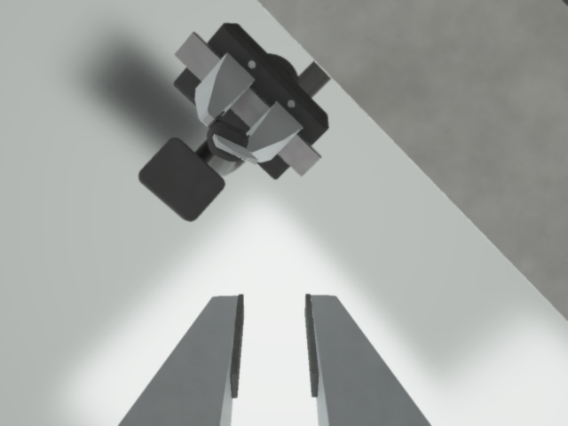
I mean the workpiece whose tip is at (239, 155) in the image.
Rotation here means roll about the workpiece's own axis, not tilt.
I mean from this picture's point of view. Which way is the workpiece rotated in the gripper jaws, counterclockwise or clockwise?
counterclockwise
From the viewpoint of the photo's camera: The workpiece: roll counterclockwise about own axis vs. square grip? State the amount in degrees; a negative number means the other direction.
18.2
